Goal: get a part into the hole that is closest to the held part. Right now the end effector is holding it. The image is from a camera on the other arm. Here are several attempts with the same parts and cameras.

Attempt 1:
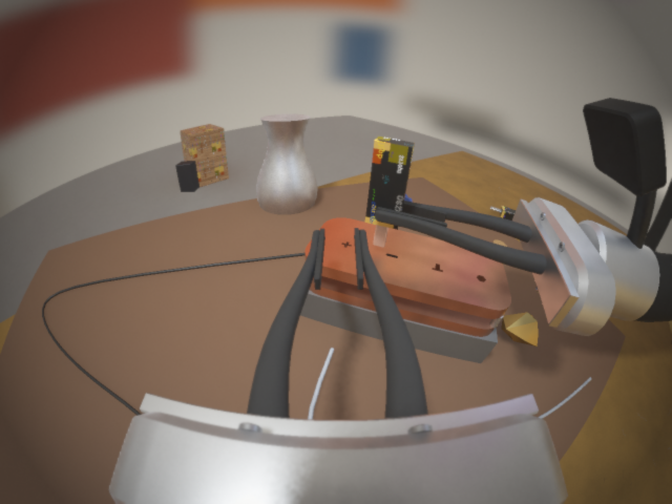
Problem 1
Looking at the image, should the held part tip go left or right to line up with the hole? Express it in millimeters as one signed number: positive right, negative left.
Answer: 9.1
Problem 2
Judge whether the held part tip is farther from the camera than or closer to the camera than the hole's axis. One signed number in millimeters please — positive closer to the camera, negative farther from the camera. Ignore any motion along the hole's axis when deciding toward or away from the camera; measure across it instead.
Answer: -0.7
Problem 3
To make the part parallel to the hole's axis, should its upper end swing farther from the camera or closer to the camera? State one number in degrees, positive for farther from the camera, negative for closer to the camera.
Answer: 1

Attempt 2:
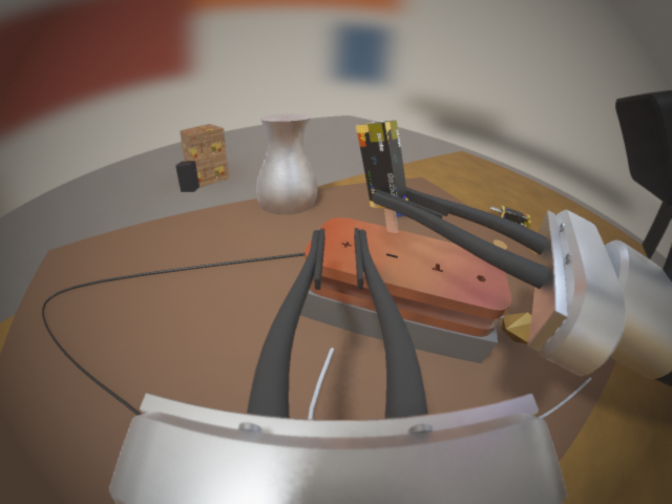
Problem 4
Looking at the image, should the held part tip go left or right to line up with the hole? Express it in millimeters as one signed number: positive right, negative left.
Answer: 2.5
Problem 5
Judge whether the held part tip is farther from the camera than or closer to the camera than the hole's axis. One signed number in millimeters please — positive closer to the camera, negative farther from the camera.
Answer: -3.6
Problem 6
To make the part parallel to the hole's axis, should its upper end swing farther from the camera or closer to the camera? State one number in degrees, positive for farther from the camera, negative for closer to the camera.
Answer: -3

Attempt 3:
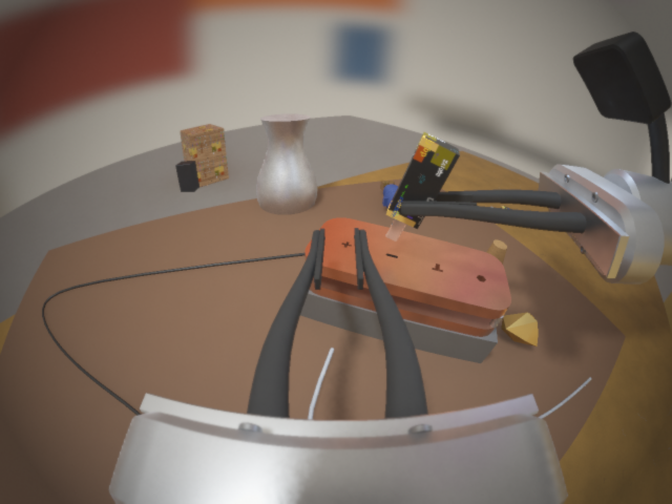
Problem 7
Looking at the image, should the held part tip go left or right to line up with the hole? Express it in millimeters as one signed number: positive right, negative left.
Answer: 2.5
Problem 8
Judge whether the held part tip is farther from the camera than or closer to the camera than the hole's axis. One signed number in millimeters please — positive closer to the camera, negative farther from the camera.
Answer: -0.1
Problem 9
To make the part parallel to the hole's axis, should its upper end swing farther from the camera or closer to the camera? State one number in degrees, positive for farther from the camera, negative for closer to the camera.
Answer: 6

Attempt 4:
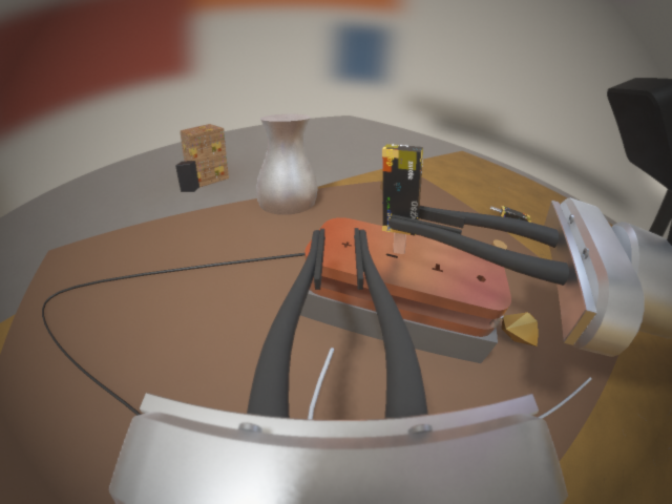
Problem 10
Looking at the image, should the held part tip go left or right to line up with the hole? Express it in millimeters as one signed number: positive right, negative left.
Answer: -3.8

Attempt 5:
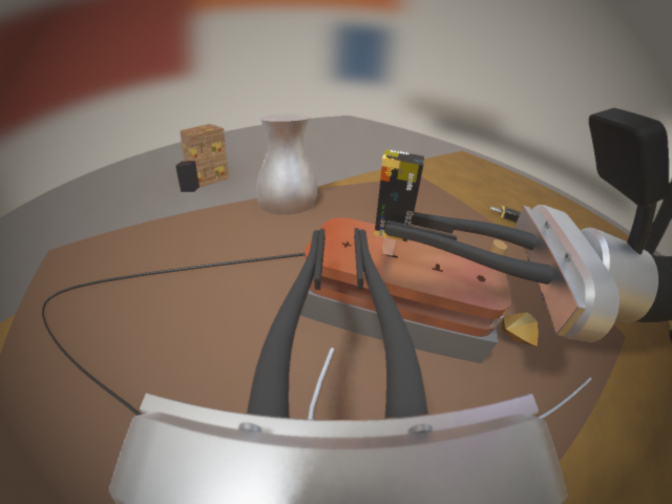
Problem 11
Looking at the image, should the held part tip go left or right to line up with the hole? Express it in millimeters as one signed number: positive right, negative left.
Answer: 2.6
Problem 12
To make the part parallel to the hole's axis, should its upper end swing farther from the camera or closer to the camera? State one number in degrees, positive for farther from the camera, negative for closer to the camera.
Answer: 9

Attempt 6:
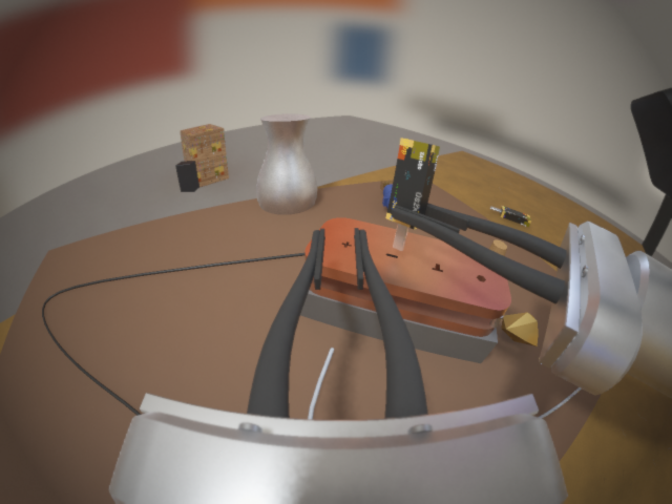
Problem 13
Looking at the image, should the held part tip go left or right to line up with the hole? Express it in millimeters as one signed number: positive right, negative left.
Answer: -2.5
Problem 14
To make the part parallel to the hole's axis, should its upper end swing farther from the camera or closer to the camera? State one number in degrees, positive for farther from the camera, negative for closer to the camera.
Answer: -11

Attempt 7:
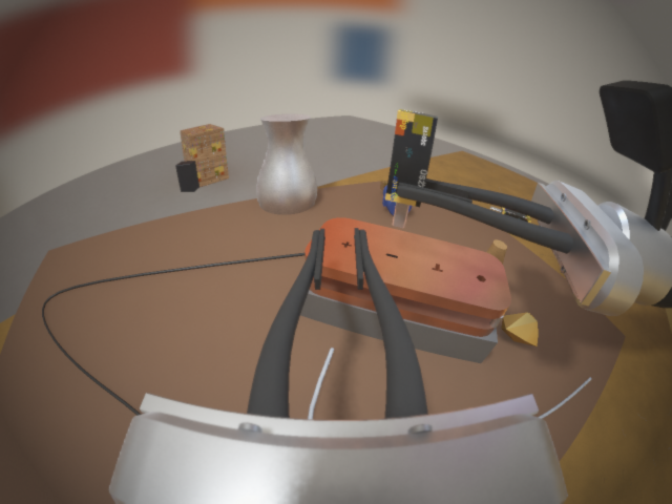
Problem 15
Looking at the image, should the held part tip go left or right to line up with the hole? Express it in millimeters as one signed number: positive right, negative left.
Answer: 0.0
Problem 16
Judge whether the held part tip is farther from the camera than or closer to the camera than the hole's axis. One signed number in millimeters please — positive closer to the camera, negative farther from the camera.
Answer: 0.0
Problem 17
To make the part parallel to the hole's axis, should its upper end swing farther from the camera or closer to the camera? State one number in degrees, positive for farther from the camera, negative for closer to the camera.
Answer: 0
